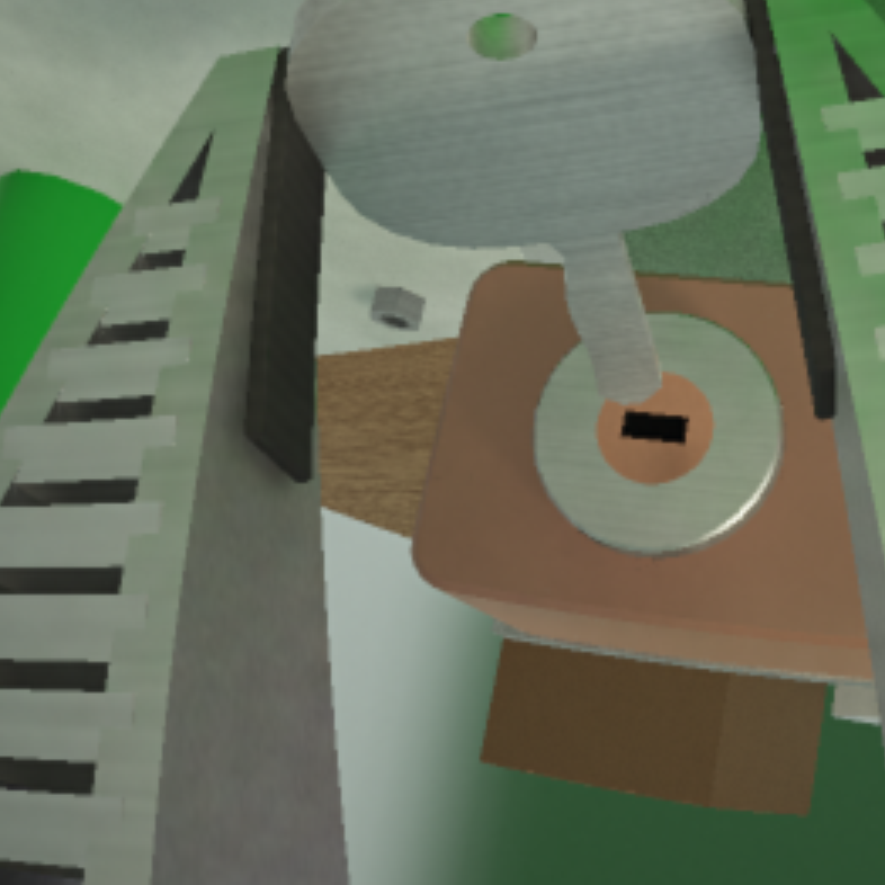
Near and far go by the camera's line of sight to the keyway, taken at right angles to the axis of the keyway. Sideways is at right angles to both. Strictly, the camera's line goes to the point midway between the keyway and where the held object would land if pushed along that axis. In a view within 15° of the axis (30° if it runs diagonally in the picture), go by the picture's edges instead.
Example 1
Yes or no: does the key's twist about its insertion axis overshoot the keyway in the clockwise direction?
No
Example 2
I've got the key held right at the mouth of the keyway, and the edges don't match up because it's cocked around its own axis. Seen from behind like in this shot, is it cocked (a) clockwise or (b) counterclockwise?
b
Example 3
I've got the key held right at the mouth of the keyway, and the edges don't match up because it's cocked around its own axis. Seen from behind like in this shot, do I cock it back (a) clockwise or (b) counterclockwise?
a
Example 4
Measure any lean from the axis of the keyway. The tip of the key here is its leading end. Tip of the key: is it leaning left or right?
Left.
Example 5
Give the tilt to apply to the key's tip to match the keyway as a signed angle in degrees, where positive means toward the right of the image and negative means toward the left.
+5°
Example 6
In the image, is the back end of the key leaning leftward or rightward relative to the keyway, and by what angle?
Rightward, 5°
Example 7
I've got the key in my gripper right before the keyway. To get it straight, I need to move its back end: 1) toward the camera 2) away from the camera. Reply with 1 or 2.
1
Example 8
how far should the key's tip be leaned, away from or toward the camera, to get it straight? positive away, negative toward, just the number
+3°
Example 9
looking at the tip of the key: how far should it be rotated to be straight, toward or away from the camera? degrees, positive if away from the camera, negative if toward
+3°
